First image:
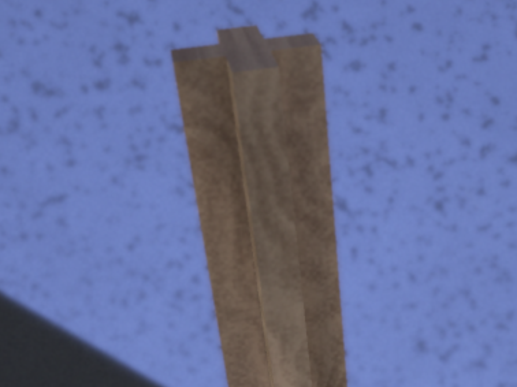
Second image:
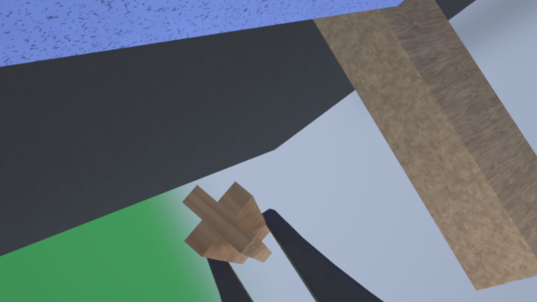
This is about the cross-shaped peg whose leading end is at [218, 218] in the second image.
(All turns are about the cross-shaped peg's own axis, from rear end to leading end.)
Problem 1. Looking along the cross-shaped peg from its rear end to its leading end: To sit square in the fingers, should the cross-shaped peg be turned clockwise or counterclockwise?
Counterclockwise
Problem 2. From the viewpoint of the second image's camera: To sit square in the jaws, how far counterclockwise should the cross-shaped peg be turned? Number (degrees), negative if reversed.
-16
